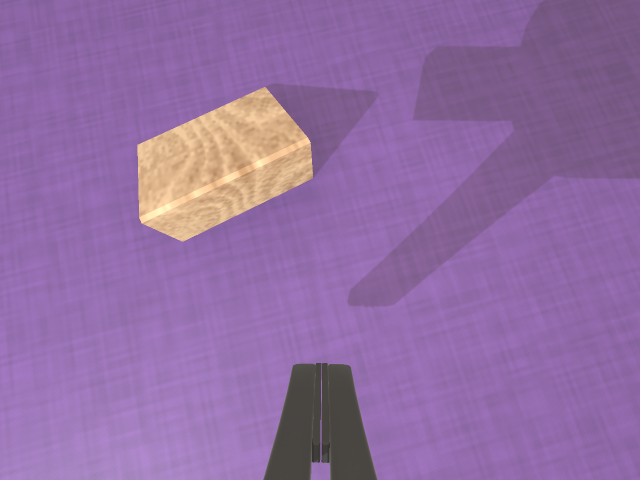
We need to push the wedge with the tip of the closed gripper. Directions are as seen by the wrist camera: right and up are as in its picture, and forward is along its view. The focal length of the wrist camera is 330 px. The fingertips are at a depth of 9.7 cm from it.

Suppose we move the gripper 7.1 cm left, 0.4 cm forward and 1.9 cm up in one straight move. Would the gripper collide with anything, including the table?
No.
